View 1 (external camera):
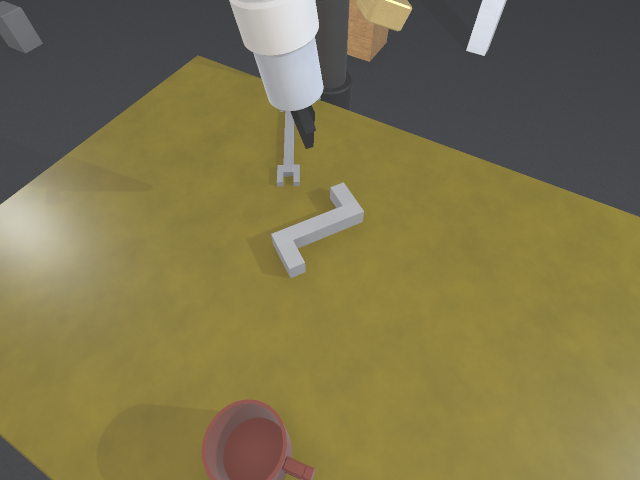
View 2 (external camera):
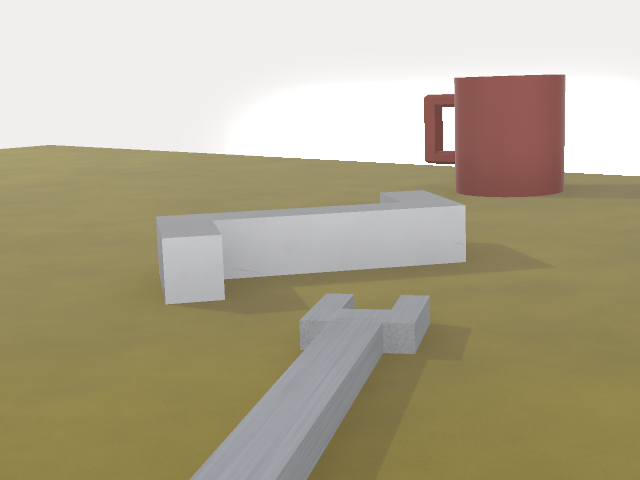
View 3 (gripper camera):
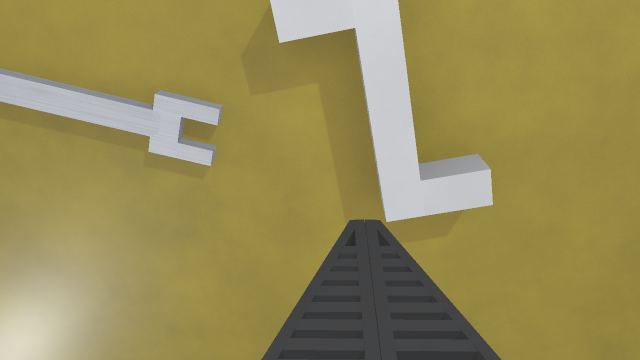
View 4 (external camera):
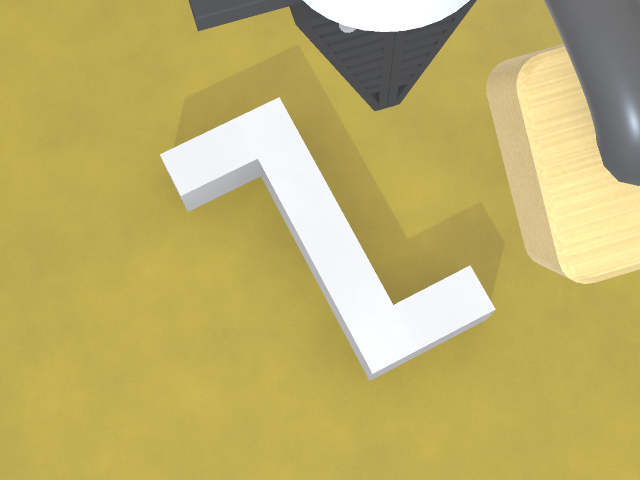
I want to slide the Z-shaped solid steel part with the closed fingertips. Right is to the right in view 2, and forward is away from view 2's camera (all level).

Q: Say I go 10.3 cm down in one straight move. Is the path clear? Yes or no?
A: Yes
